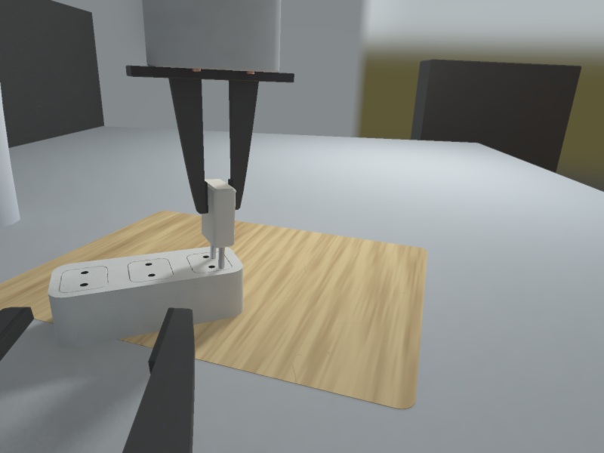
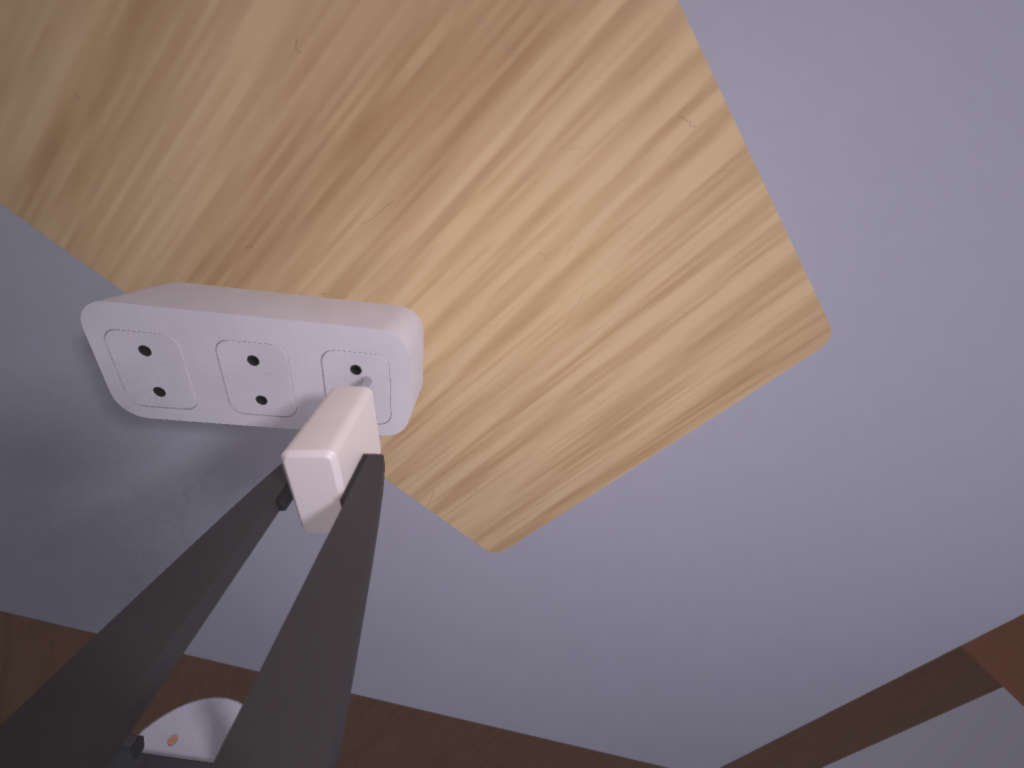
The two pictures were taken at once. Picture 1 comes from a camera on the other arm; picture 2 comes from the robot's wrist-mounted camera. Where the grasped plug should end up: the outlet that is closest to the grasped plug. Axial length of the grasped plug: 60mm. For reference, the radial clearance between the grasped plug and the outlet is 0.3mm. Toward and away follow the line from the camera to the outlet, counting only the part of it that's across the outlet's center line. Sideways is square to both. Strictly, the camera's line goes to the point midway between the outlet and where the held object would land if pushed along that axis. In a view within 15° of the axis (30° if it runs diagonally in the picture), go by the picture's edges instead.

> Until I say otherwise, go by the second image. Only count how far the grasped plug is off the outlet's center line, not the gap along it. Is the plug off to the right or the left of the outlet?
It's off to the right.

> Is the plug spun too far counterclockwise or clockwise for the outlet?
Counterclockwise

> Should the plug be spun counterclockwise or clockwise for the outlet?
Clockwise

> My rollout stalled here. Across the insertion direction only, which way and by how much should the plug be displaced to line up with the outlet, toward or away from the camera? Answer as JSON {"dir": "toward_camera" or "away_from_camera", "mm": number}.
{"dir": "toward_camera", "mm": 1.2}

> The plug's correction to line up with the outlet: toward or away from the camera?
Toward

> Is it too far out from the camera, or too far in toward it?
Too far out from the camera, 1.2 mm.

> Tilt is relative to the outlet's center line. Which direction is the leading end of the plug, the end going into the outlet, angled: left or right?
left
